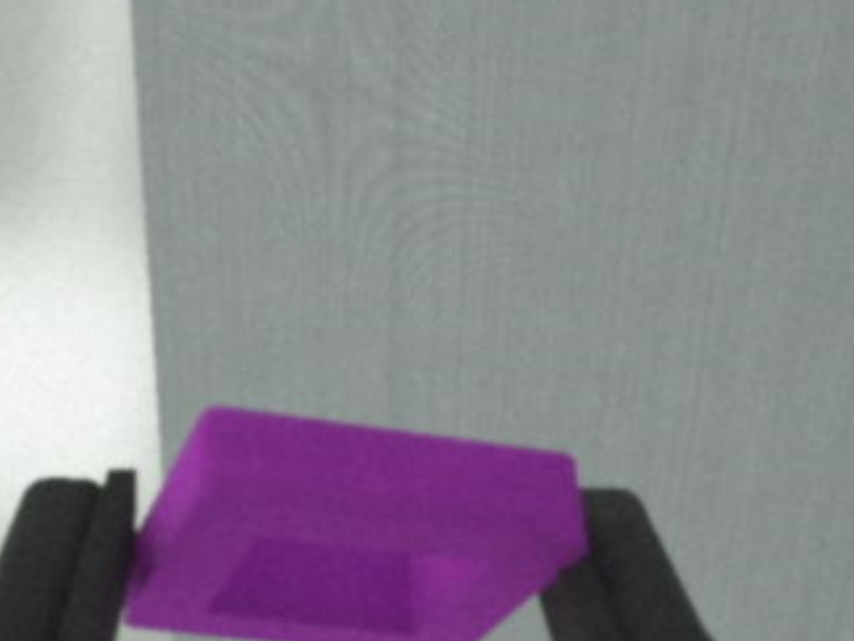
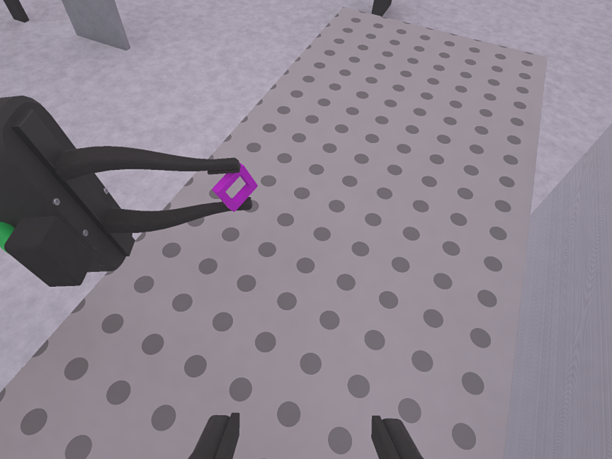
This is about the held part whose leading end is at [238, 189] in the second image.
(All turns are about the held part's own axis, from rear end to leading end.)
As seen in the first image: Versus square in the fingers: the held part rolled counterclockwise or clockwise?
clockwise

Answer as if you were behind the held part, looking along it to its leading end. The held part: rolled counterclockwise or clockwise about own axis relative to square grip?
clockwise

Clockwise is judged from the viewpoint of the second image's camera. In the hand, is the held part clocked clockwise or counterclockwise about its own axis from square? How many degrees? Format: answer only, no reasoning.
counterclockwise, 15 deg

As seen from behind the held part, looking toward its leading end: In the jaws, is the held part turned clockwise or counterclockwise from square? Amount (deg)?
clockwise, 15 deg

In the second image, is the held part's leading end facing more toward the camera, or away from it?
toward
